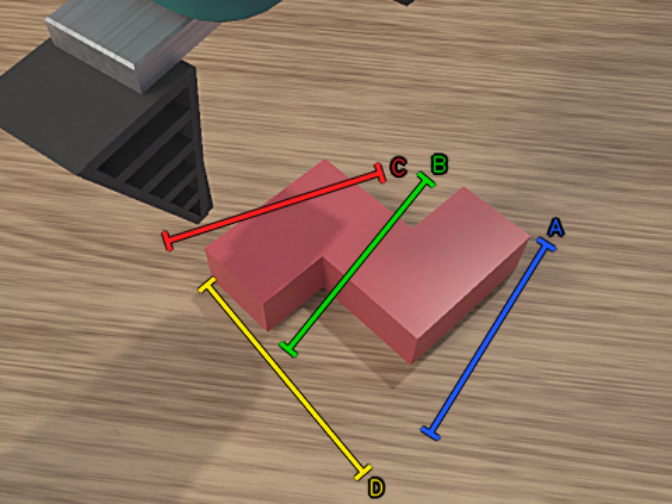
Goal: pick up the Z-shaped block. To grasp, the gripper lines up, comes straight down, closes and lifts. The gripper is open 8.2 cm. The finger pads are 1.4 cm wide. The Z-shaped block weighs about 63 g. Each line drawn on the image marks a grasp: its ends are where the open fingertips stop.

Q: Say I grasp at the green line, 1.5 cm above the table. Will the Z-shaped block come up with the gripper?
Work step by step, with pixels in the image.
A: Open fingertips: [288, 349] and [426, 179]
Way in: clear.
The fingers overlap it by 0.4 cm from their tips.
Width at the pads: 3.1 cm
Once gripped, the pads press on it about 10° from head-on.
Weight: about 63 g
Center of mass: [366, 258], 0.1 cm horizontally from the middle of where it's gripped
The pads can hold that.
Answer: Yes.
